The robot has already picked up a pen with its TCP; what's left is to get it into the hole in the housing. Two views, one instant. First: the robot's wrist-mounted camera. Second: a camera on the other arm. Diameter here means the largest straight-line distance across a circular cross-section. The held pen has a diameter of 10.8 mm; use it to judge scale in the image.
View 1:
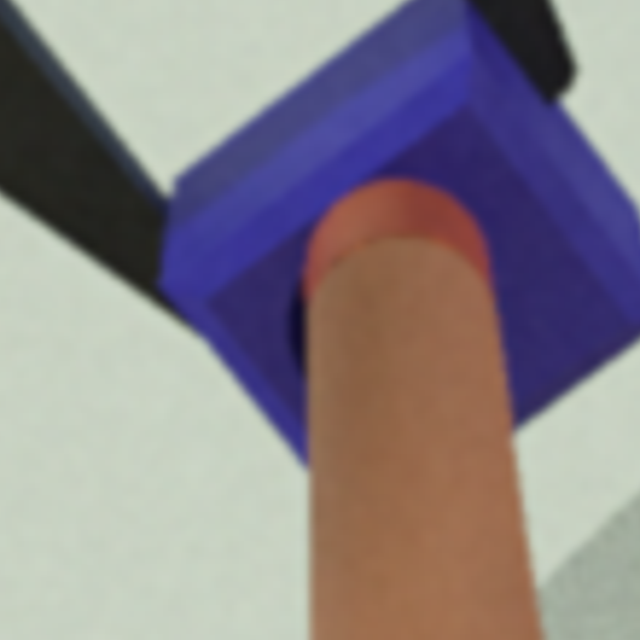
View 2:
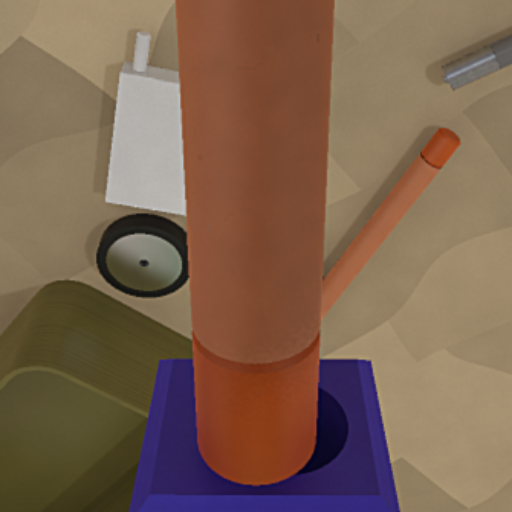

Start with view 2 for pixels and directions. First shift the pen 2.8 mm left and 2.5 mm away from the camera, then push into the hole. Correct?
Not yet. That move goes the wrong way. Shift the pen 2.8 mm right and 2.5 mm away from the camera. Then push it straight in.
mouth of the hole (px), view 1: (383, 326)
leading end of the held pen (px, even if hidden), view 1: (397, 266)
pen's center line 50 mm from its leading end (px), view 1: (417, 531)
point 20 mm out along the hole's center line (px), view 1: (390, 424)
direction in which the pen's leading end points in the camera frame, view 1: [-0.01, -0.44, 0.90]
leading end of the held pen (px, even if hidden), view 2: (256, 442)
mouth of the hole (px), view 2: (287, 423)
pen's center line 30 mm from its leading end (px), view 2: (255, 146)
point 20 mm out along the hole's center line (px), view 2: (290, 245)
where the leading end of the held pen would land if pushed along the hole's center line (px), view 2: (256, 444)
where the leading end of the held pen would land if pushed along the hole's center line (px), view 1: (397, 264)
